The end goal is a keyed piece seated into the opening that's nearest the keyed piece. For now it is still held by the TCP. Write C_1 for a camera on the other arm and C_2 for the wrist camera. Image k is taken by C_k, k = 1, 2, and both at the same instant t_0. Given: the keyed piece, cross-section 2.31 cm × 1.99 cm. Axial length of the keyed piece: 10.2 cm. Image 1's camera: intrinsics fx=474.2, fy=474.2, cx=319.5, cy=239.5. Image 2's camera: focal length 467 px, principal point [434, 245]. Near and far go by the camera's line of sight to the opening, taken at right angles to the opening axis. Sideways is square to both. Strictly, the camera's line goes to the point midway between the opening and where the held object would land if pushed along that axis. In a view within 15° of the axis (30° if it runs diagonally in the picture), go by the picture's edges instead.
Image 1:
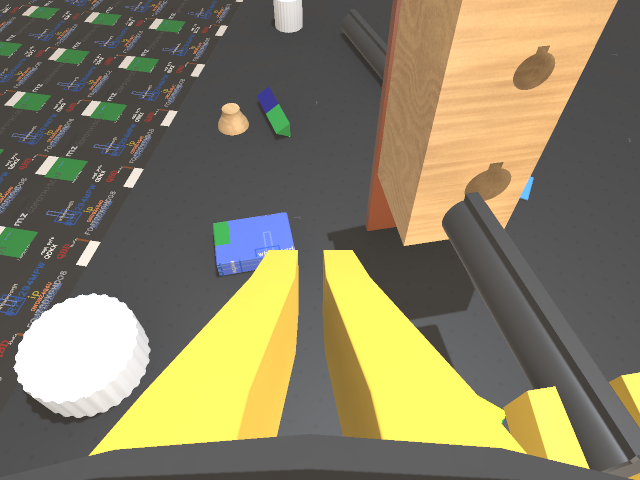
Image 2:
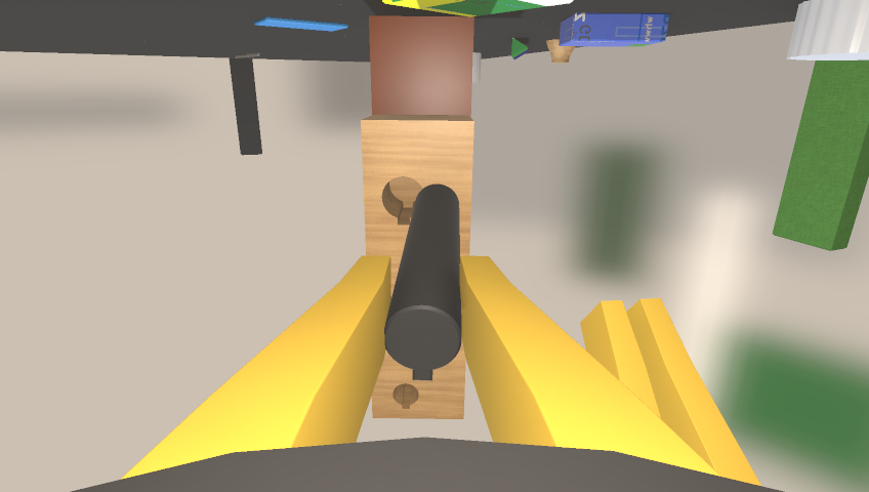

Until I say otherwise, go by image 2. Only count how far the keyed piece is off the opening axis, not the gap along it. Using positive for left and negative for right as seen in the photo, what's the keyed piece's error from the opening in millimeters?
-16.2 mm

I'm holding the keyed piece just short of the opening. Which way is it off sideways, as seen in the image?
Right.

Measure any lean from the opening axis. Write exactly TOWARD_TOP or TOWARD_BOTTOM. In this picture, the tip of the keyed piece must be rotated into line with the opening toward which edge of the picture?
TOWARD_BOTTOM

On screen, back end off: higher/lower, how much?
Lower, 6°

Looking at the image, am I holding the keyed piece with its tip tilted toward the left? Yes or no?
No
